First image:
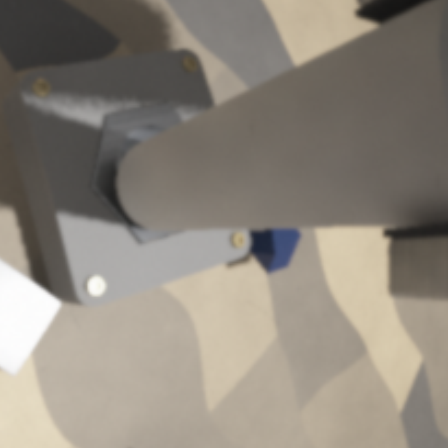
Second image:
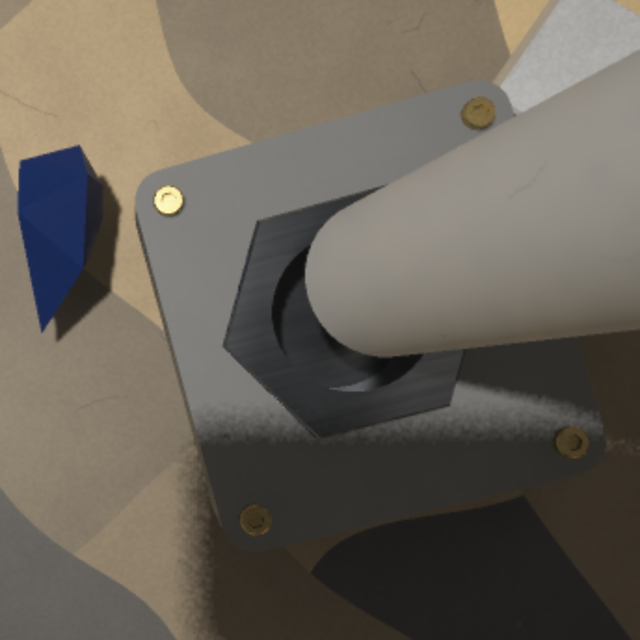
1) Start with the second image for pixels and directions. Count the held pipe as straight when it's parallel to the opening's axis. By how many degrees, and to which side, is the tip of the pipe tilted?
10° to the left
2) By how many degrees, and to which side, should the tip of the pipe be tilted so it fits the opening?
10° to the right
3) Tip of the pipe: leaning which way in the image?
Left
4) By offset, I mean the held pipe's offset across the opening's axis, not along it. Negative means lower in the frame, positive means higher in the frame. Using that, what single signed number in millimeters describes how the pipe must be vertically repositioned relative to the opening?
-5.1 mm
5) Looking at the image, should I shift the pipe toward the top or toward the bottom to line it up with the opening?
Shift it toward the bottom of the image.
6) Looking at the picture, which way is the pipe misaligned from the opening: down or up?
Up
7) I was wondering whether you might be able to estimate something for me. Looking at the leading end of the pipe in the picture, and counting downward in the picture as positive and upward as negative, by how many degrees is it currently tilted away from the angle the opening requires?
+3°
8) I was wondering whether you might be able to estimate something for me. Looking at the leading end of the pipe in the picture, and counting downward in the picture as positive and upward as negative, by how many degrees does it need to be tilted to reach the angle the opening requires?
-3°
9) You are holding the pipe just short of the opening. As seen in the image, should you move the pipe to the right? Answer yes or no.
No
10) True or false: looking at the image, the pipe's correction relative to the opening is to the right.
False
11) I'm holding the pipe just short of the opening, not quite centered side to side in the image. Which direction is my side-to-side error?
Rightward.
